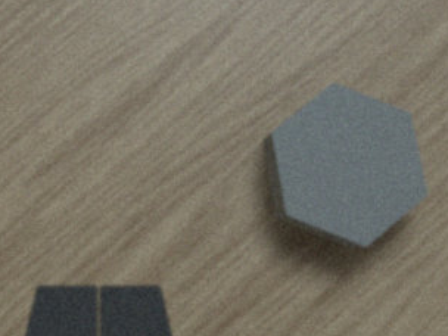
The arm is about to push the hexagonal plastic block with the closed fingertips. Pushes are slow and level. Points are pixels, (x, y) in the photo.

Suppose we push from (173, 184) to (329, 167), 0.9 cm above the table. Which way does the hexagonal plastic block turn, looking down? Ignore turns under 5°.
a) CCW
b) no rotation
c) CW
b
